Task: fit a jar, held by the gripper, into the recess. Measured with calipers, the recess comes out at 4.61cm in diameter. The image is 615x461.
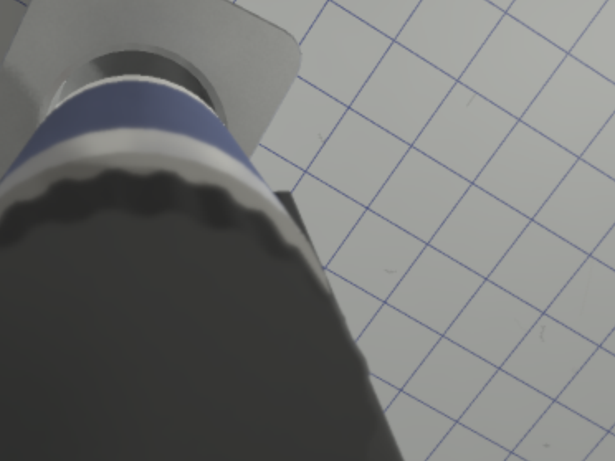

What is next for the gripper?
It's lined up and straight, so slide it straight in.
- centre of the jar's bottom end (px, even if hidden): (132, 178)
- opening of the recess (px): (131, 140)
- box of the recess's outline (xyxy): [43, 51, 220, 224]
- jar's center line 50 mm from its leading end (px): (132, 290)
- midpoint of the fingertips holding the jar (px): (132, 218)
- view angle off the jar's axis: 16°
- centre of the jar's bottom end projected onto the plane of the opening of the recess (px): (132, 135)
